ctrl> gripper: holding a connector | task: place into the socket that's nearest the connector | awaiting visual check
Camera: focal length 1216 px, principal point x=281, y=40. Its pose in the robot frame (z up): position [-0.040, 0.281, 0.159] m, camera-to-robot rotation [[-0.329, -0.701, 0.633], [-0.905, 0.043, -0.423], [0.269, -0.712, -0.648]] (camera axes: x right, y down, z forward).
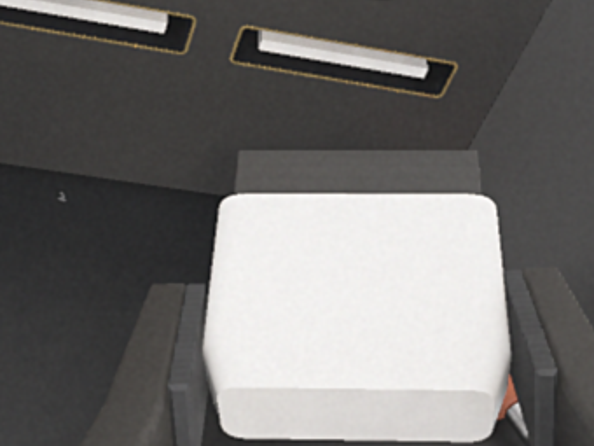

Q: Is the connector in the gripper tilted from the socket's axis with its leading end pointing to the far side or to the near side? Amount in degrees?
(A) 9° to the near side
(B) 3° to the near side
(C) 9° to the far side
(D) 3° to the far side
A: D
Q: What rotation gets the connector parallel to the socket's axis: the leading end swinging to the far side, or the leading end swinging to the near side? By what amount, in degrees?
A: Near side, 3°
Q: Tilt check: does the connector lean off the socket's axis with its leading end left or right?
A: Right
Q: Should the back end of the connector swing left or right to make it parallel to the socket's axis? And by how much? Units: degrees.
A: Right, 5°
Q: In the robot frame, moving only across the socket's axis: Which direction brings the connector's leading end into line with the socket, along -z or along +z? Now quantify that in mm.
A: +z, 0.1 mm
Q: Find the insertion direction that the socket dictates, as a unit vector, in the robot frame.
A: [0.95, -0.30, 0.00]
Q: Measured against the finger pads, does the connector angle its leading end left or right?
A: Right
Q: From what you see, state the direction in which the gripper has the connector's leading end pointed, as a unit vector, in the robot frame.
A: [0.92, -0.40, -0.01]
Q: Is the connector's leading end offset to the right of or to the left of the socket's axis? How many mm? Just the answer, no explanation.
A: Right, 0.1 mm
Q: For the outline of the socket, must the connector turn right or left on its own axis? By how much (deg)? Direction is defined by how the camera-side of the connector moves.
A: Right, 19°
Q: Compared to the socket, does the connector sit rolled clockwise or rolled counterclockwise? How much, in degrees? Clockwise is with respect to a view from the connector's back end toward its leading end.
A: Counterclockwise, 19°
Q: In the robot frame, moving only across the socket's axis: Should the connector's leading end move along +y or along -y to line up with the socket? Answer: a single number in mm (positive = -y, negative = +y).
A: -0.1
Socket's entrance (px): x=344, y=62
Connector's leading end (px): x=357, y=165
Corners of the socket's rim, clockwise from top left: x=243, y=26, x=456, y=64, x=439, y=96, x=231, y=61
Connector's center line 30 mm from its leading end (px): x=355, y=344
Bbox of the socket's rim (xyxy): [231, 26, 456, 96]
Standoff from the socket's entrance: 20.7 mm
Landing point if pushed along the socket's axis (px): x=345, y=63
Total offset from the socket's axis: 0.2 mm
